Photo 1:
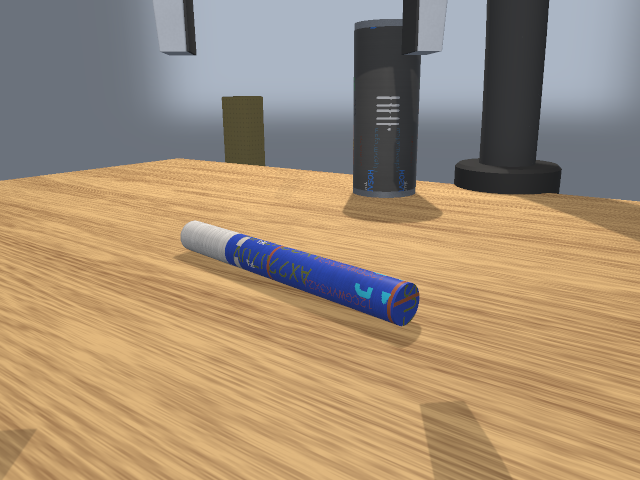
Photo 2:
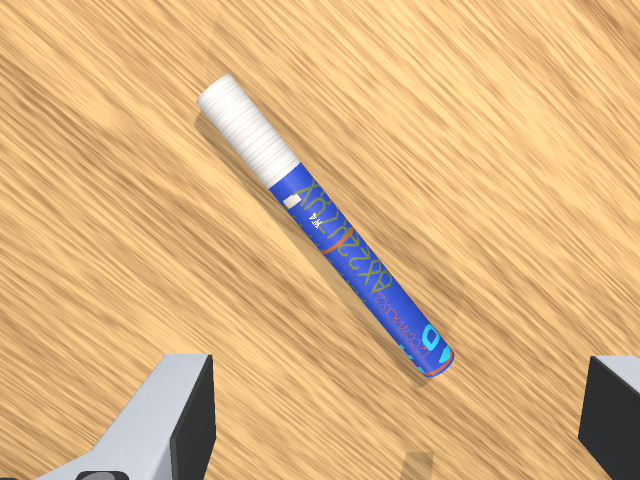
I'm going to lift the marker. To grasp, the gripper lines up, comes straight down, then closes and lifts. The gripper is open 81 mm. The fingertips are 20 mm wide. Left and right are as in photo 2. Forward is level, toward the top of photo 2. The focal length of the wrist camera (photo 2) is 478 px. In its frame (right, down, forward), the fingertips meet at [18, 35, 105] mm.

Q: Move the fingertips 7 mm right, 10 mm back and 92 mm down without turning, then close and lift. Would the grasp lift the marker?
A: Yes

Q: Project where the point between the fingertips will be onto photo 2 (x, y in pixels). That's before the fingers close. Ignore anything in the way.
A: [378, 295]
